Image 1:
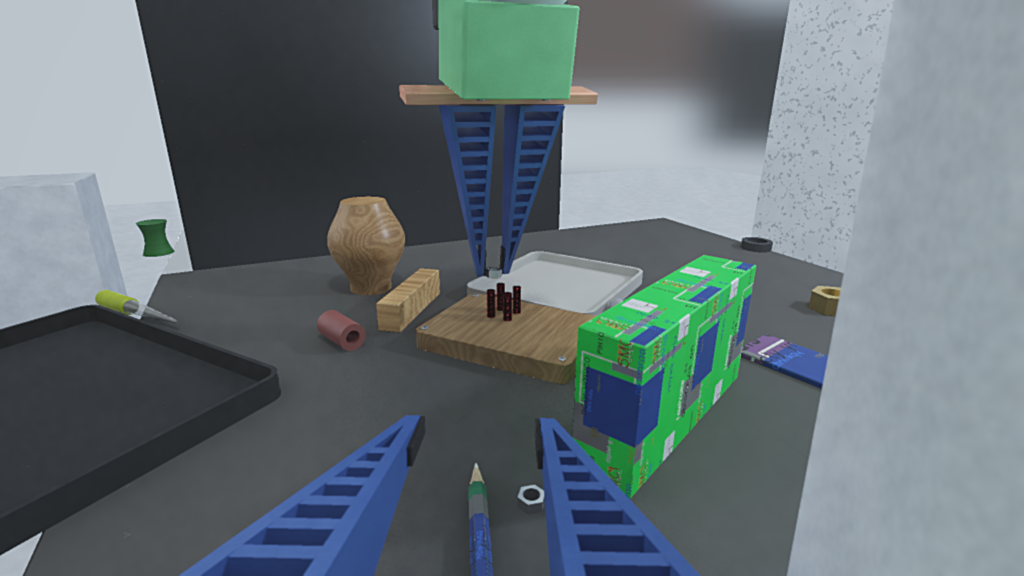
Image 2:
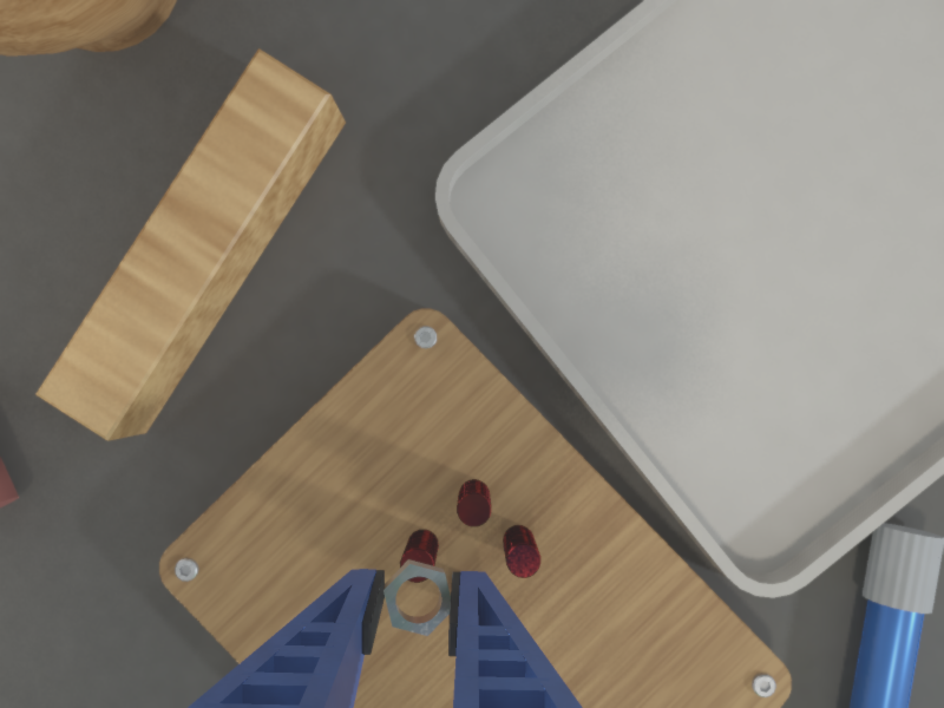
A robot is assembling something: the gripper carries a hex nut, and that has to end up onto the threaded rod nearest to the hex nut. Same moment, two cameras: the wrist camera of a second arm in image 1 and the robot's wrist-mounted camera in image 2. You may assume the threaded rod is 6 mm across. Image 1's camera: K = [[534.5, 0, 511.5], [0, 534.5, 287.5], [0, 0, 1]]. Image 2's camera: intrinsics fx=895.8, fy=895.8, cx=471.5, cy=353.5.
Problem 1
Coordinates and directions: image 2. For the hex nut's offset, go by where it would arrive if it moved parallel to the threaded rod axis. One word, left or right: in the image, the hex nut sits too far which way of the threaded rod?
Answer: right
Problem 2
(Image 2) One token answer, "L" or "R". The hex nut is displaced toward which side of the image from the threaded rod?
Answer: R
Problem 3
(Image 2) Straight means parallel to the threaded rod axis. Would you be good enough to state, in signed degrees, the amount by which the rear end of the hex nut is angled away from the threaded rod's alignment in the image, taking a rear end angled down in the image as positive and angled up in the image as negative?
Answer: -4.2°
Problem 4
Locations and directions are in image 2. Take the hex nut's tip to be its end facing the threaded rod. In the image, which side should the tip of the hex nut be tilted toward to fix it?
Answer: Right
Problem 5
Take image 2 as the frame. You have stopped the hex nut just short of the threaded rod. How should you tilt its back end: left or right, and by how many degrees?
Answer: Left, 6.3°
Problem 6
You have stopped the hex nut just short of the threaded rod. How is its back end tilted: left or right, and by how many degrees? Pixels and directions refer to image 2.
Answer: Right, 6.3°
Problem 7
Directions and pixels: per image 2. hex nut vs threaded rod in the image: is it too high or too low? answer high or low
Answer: low
